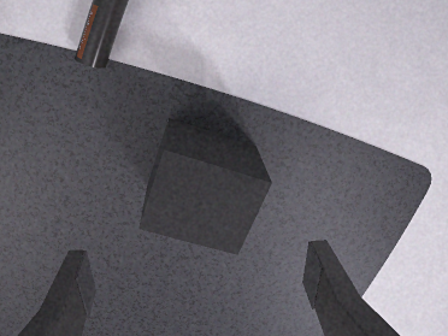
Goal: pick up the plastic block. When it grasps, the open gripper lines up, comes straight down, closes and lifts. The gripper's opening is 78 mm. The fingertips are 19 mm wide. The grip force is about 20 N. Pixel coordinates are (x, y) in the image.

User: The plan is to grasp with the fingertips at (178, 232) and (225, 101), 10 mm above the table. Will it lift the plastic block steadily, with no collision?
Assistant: Yes
